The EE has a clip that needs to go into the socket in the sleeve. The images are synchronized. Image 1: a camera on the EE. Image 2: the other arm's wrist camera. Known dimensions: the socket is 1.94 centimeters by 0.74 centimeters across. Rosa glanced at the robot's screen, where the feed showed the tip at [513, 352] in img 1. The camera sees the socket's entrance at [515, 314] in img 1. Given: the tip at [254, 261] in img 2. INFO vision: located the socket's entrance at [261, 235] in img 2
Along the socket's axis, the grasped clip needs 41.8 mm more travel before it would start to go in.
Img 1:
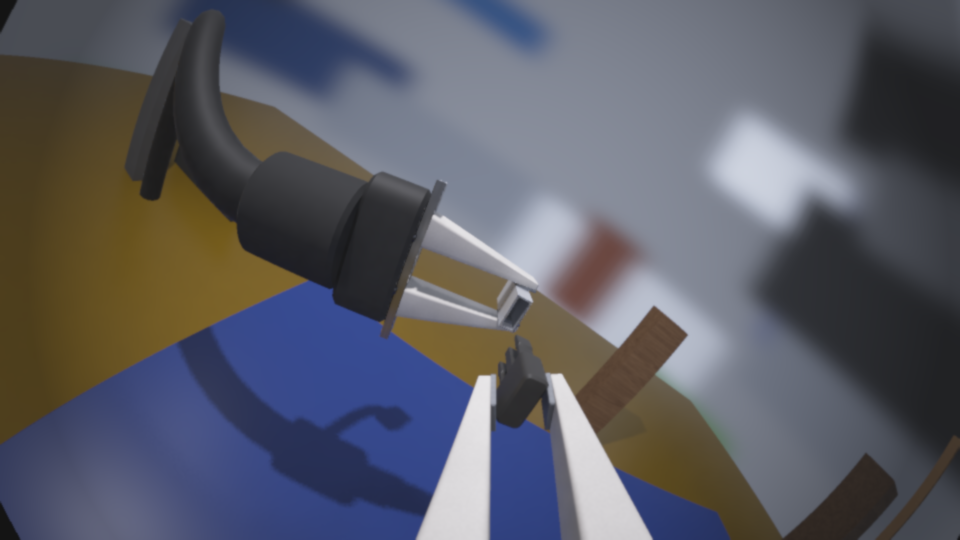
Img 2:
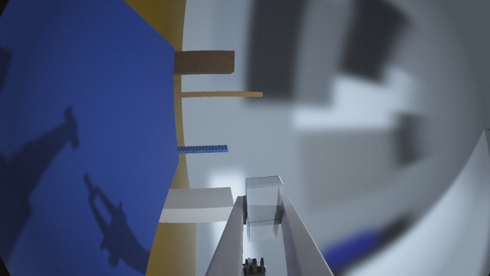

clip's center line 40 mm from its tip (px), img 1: [521, 400]
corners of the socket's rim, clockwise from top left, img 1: [518, 297], [530, 303], [512, 330], [501, 325]
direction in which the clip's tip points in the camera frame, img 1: [0.00, -0.19, 0.98]
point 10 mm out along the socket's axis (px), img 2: [261, 242]
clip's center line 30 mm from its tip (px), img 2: [254, 272]
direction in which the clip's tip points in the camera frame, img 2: [-0.03, -0.93, -0.37]
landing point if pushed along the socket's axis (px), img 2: [255, 237]
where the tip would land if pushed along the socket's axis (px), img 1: [509, 320]

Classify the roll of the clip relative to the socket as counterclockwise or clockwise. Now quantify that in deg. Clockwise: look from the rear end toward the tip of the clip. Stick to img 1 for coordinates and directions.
counterclockwise, 2 degrees

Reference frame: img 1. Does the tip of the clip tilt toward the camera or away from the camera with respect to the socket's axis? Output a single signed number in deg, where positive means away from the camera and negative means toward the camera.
1

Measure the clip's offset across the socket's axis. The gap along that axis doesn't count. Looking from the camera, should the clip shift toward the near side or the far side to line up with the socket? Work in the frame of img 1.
Near side

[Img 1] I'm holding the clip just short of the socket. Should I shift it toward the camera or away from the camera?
I should shift it toward the camera.

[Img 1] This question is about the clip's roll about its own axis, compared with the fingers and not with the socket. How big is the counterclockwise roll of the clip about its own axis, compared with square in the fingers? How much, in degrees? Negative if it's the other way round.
-29
